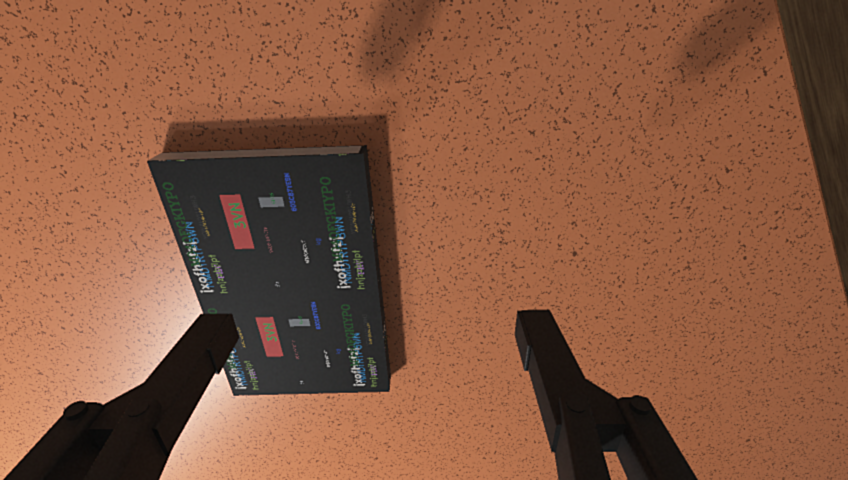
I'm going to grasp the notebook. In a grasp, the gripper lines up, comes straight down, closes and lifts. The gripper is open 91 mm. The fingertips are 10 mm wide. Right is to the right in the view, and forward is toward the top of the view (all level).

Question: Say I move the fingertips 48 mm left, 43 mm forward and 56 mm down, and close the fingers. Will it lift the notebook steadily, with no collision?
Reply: No.

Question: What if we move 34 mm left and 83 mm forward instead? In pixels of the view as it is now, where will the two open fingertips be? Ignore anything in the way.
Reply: (13, 47) and (407, 41)

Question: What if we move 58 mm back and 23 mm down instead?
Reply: (284, 393) and (491, 391)

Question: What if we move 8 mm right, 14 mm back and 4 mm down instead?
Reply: (270, 349) and (530, 346)

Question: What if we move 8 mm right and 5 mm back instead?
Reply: (265, 337) and (539, 334)
